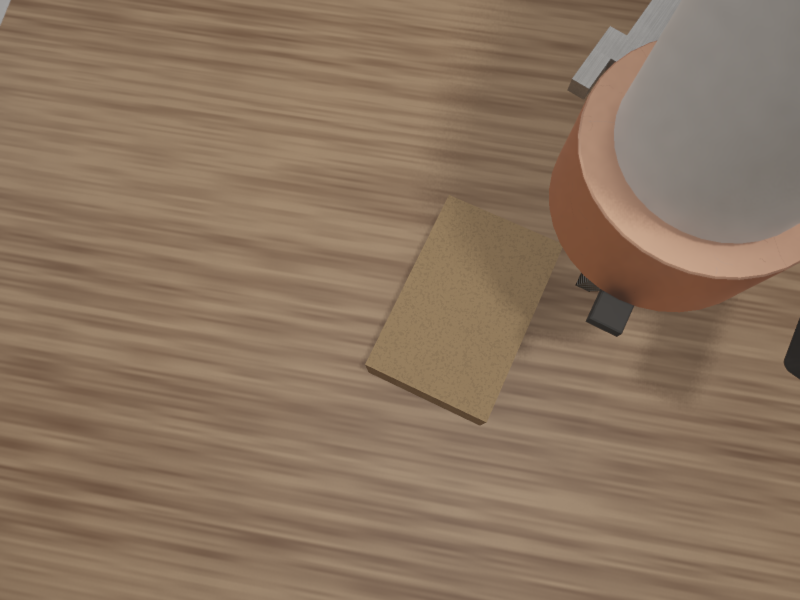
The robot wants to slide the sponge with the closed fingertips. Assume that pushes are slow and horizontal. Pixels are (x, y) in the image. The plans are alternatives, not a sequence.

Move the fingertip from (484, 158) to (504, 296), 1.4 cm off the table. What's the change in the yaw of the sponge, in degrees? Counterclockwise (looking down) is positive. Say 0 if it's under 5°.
-17

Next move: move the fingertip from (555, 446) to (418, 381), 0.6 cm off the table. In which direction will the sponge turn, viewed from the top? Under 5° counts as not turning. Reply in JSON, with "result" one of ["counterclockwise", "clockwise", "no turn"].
{"result": "clockwise"}

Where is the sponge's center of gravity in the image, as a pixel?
(464, 309)
